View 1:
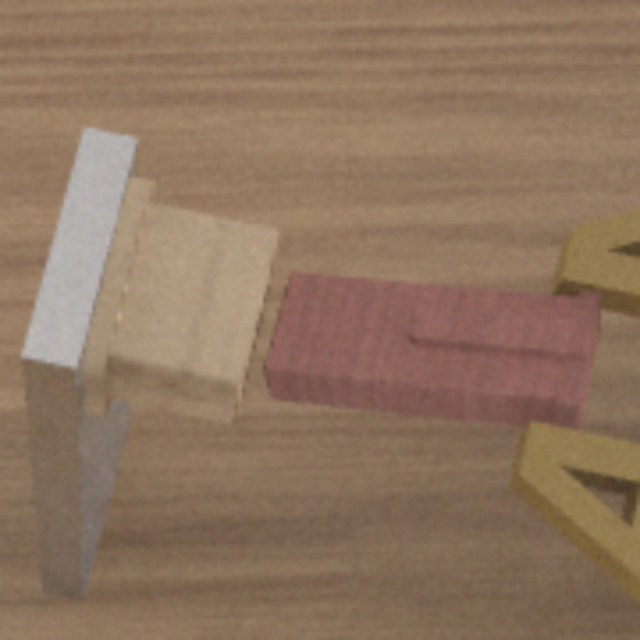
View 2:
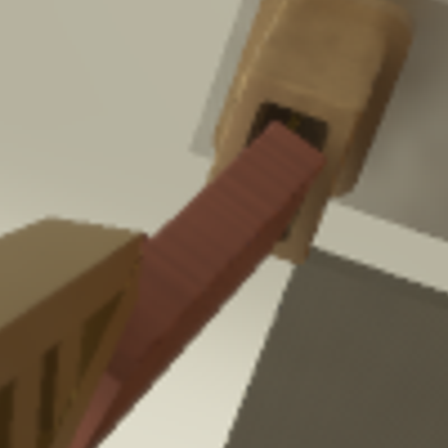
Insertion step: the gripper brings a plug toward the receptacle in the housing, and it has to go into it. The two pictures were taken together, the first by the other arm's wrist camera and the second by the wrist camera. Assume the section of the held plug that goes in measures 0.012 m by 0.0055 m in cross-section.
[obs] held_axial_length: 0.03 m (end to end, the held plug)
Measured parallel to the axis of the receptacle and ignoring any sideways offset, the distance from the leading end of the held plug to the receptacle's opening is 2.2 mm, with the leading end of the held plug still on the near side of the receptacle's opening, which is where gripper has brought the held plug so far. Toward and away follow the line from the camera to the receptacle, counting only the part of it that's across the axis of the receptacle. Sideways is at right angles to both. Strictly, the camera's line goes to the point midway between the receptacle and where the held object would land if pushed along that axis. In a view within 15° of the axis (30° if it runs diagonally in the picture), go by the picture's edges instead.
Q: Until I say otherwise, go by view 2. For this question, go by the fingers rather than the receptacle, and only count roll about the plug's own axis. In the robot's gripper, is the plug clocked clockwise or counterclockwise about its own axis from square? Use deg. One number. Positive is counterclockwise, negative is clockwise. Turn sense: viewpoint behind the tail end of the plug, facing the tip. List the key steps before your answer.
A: Across its tip, its midline runs from (244, 170) to (297, 209)
Square in the fingers, that would run from (241, 179) to (301, 200)
So it's rolled about 20° clockwise
Answer: -20
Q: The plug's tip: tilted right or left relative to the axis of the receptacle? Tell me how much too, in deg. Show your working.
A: Tip at (271, 189)
20 mm back along its center line: (131, 334)
If it were straight, that would be at (193, 363)
The difference has a component of 69.2 px left
At about 14.6 px/mm, that's 69.2 / 14.6 = 4.7 mm
Its tail end leans asin(4.7 / 20) = 14° that way, so its tip points right
Answer: Right, 14°
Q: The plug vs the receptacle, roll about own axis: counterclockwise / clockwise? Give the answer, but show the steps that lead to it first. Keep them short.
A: Across its tip, its midline runs from (244, 170) to (297, 209)
Matched to the receptacle, that would run from (242, 174) to (299, 205)
So it's rolled about 9° clockwise
Answer: Clockwise
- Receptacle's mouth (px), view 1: (258, 328)
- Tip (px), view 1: (279, 335)
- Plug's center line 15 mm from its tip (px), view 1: (432, 350)
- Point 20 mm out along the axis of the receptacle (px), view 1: (459, 372)
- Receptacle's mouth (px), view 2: (274, 172)
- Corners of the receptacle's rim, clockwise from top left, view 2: (261, 98), (332, 123), (286, 244), (217, 220)
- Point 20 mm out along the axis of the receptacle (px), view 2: (199, 339)
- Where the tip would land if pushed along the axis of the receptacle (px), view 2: (278, 174)
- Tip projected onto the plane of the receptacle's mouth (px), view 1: (257, 330)
